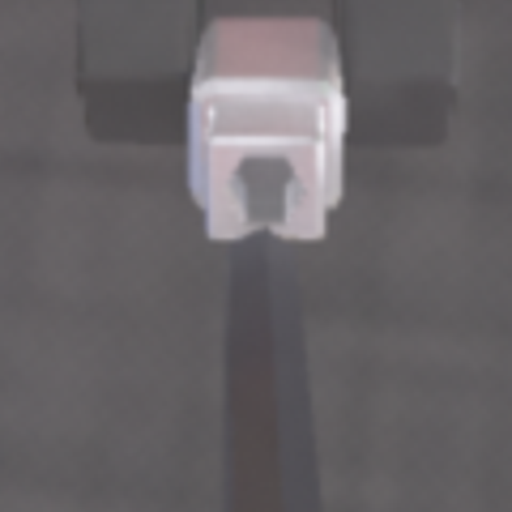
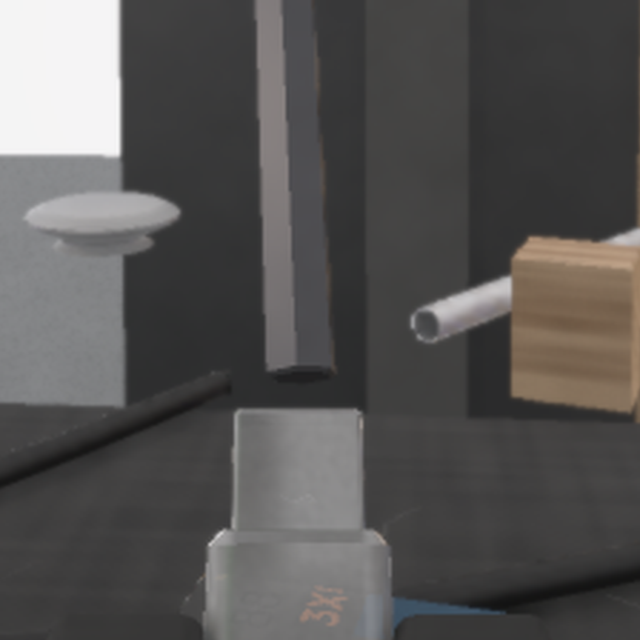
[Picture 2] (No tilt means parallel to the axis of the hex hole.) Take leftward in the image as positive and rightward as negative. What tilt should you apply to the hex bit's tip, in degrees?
2°
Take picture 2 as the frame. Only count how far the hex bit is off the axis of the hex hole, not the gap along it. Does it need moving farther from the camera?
No.
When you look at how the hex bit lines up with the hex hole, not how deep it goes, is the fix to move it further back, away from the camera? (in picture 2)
No
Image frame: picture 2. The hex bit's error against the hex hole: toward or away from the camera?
Away
